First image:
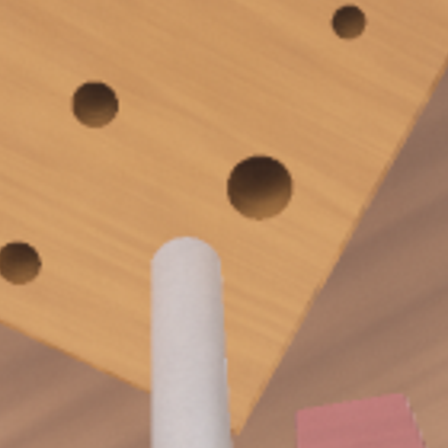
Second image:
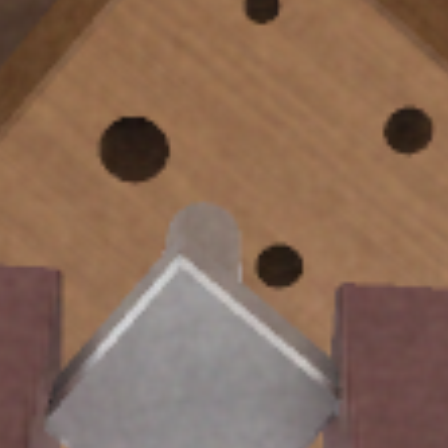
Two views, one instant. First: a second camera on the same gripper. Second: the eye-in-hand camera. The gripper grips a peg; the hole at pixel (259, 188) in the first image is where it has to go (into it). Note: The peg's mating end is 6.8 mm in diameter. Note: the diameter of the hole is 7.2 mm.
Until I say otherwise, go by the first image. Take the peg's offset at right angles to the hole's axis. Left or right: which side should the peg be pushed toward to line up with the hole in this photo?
right

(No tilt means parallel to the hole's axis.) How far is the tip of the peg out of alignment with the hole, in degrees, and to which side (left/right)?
2.4 degrees, left

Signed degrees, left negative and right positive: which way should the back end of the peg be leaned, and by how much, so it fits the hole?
-2.4°

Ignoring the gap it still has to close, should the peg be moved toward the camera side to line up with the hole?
Yes

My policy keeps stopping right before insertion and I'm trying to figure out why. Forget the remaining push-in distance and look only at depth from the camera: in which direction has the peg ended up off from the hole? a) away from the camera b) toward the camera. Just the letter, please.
a

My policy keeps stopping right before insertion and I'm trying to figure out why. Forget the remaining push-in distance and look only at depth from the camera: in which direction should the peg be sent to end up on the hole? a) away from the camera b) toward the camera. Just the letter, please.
b

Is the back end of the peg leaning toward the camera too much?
No

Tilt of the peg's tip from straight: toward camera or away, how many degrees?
Toward, 11.0°

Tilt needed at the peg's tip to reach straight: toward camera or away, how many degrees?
Away, 11.0°
